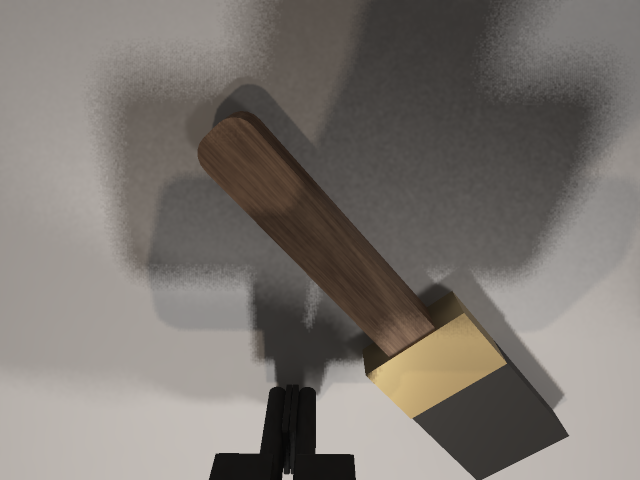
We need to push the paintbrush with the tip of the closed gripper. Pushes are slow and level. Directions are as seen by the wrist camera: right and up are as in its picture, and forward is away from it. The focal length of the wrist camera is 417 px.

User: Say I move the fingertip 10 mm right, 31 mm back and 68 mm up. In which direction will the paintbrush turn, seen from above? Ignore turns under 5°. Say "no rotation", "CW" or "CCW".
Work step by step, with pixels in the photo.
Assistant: The push goes from (293, 404) to (322, 212).
In the photo, it goes mostly up.
The center of mass is at (414, 337).
The push's line passes left of the center of mass.
Pushing up, left of the center of mass, turns it clockwise.
Answer: CW

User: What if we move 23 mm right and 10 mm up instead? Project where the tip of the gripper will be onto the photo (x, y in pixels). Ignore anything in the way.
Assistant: (356, 377)

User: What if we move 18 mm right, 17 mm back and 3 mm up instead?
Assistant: (345, 416)
